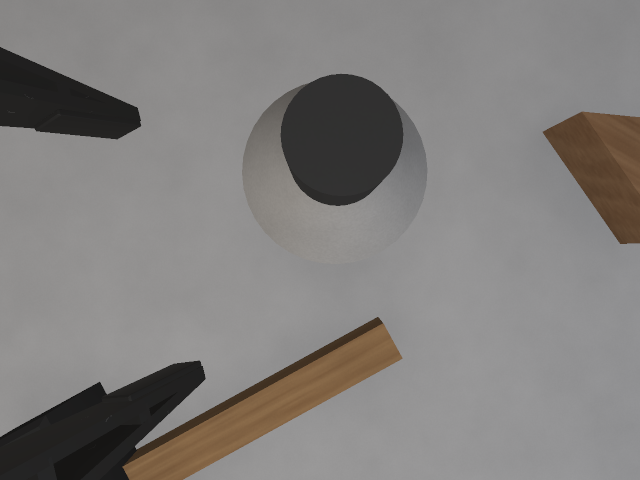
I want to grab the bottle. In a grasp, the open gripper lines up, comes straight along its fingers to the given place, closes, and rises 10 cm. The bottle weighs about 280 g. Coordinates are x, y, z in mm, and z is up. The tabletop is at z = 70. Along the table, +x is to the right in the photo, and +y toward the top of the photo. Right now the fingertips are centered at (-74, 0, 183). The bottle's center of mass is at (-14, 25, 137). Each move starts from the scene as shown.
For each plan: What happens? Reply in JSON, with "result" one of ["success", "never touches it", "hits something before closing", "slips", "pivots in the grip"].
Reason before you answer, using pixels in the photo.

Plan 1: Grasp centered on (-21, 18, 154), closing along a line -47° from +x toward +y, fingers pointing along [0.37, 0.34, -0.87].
Open fingertips: (249, 128) and (383, 273)
Their height above the table: 84 mm
Way in: clear.
The fingers overlap it by 40 mm from their tips.
Width at the pads: 61 mm
Once gripped, the pads press on it about 5° from head-on.
Weight: about 280 g
Center of mass: (331, 189)
The pads can hold that.
Answer: {"result": "success"}

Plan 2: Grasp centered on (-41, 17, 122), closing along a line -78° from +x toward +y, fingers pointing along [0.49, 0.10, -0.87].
Open fingertips: (257, 129) and (291, 291)
Their height above the table: 52 mm
Way in: clear.
The fingers overlap it by 18 mm from their tips.
They meet a corner or a slope.
That's too steep for friction to hold.
Answer: {"result": "slips"}

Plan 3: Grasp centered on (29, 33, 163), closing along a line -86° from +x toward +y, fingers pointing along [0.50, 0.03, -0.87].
Open fingertips: (436, 59) and (451, 265)
Their height above the table: 93 mm
Way in: clear.
The fingers overlap it by 84 mm from their tips.
Width at the pads: 40 mm
Once gripped, the pads press on it head-on.
Weight: about 280 g
Center of mass: (331, 189)
The pads can hold that.
Answer: {"result": "success"}
